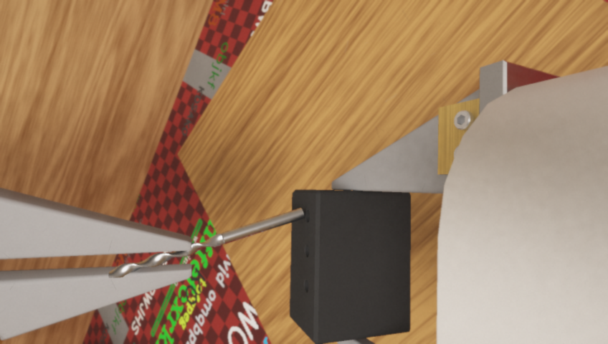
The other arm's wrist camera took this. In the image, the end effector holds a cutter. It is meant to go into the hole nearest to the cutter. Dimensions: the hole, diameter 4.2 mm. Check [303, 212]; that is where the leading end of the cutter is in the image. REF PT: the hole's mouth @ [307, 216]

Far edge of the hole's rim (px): [305, 216]
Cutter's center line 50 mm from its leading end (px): [159, 258]
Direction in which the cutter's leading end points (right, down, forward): [0.93, -0.27, 0.24]
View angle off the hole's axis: 69 degrees
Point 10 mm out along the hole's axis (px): [280, 216]
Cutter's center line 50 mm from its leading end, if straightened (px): [151, 213]
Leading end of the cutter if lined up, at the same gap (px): [305, 216]
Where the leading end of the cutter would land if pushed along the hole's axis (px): [305, 212]
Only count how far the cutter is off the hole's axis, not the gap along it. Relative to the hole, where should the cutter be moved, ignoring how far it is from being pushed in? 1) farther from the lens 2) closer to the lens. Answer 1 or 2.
2
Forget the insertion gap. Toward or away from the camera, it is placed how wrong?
Too far away from the camera
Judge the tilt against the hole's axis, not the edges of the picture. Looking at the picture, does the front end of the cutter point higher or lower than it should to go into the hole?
higher
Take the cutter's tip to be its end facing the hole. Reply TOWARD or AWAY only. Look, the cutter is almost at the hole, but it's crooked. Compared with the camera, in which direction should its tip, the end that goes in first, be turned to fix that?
AWAY
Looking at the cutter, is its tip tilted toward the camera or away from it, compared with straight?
toward
